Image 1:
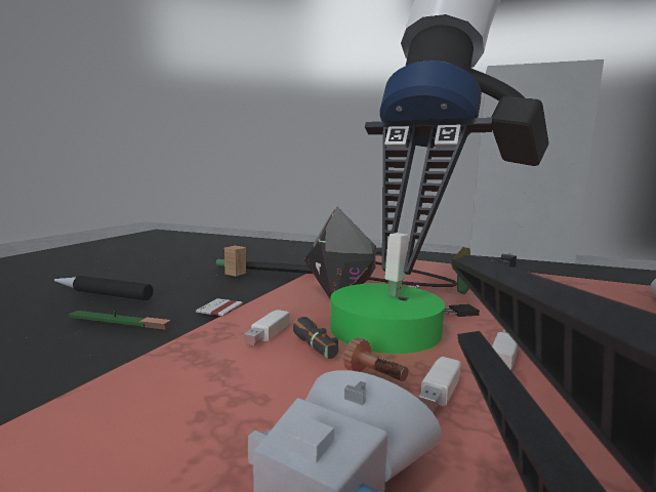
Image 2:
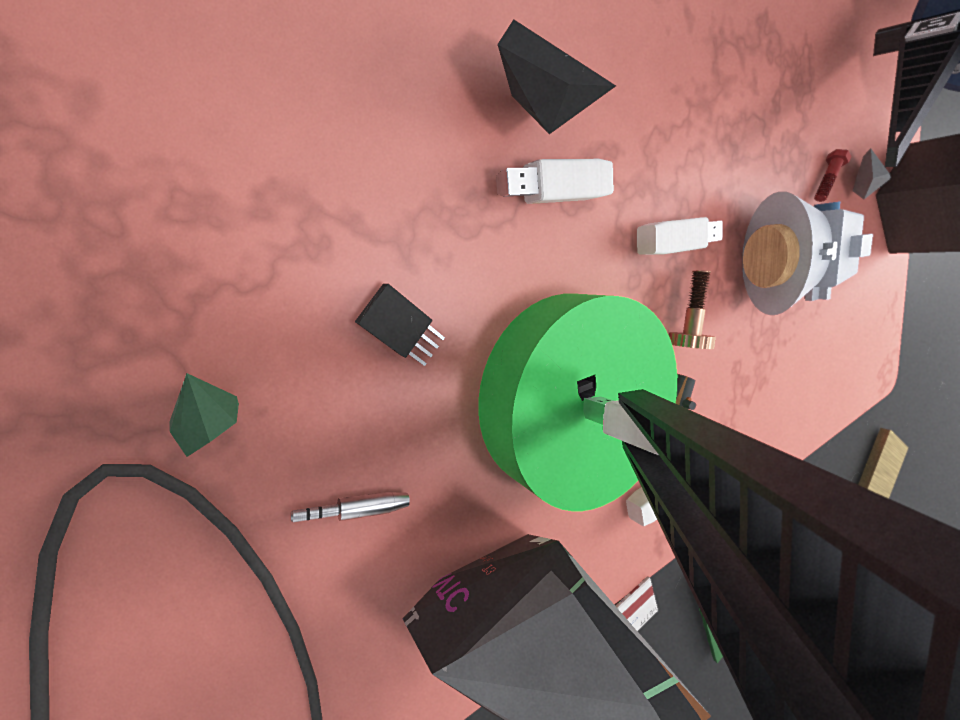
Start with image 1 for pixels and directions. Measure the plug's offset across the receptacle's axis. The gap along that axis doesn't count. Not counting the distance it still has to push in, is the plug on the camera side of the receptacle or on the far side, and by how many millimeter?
On the far side, 2.2 mm.

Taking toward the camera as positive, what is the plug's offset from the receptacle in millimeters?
-2.2 mm

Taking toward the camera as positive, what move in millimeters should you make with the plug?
2.2 mm

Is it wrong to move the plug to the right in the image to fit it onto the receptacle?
No

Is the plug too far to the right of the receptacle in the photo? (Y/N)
N

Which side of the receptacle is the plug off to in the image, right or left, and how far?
Left, 6.4 mm

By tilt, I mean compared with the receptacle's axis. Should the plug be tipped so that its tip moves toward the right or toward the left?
Its tip should move toward the right.

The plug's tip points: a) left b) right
a

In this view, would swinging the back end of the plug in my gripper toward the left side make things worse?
No
